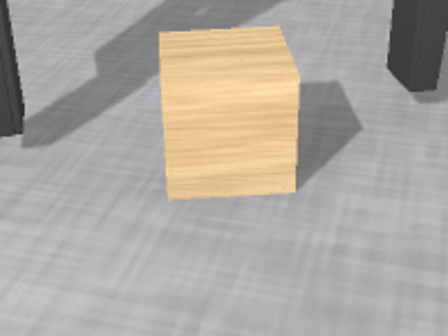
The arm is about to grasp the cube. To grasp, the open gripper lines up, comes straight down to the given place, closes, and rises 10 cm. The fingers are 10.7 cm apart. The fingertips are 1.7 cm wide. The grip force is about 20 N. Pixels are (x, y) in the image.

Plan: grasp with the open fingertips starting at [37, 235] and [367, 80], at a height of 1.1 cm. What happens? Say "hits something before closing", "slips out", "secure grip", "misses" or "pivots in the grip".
secure grip
